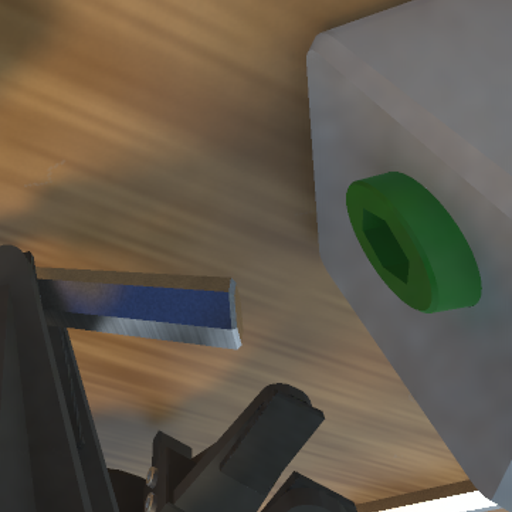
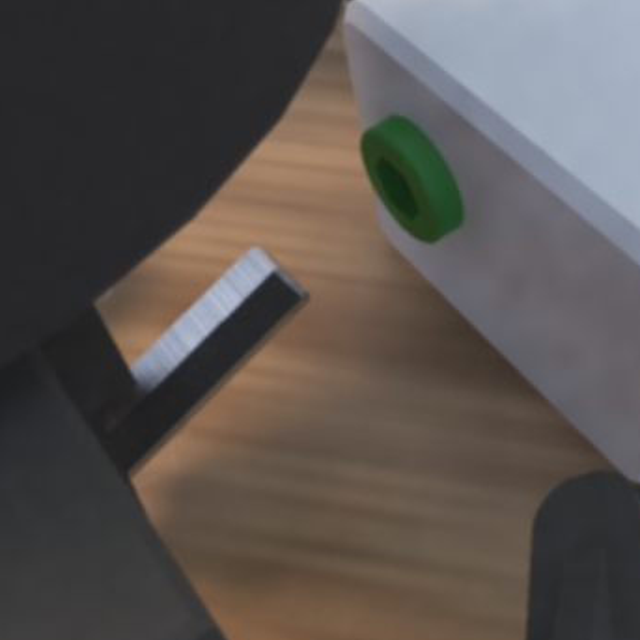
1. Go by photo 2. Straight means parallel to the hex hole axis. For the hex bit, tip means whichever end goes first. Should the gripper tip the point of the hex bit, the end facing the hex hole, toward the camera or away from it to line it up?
Away from it
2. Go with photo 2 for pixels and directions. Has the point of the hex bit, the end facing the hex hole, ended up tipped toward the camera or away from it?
Toward the camera
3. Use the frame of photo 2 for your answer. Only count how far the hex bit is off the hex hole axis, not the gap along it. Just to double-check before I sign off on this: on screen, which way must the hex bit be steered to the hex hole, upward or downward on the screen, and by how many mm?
Upward, 1 mm
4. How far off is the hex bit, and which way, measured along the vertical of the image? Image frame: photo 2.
1 mm toward the bottom
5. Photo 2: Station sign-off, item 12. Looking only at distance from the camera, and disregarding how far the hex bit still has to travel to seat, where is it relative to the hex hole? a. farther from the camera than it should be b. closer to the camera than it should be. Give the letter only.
b
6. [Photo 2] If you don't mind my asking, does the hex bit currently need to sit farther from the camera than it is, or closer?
farther
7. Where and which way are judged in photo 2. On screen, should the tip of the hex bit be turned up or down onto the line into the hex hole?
down
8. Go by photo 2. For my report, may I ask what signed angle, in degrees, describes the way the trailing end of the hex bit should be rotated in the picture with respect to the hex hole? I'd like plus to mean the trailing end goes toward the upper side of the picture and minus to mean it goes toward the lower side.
+13°
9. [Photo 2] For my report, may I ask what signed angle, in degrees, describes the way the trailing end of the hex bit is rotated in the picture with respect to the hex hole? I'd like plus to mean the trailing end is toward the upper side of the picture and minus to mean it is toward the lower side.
-13°
